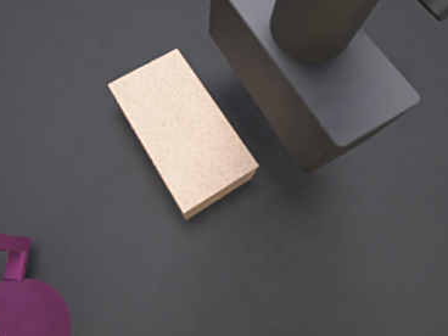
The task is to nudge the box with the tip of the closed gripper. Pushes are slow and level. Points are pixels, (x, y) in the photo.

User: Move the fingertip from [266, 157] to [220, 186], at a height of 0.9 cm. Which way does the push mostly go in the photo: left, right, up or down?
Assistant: left

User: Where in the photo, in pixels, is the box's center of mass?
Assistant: [181, 133]

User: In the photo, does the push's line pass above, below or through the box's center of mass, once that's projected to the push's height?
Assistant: Below it

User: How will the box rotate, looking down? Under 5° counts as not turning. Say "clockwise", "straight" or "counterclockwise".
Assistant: clockwise
